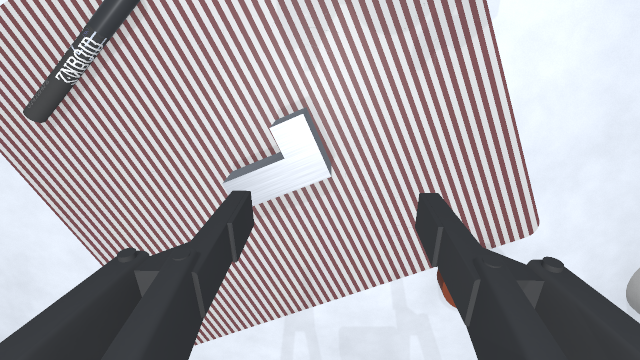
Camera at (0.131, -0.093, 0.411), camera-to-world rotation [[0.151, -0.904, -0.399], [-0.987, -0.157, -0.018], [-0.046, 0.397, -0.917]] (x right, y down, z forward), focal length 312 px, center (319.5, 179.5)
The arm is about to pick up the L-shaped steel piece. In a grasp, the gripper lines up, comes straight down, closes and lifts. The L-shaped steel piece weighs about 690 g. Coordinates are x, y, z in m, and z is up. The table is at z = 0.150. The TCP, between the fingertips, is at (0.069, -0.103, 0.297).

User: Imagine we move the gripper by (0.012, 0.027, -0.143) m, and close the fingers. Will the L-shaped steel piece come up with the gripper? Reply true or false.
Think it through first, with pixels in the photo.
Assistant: Open fingertips: (262, 107) and (345, 107)
Their height above the table: 0.004 m
Way in: clear.
The fingers overlap it by 0.024 m from their tips.
They meet a corner or a slope.
That's too steep for friction to hold.
Answer: false
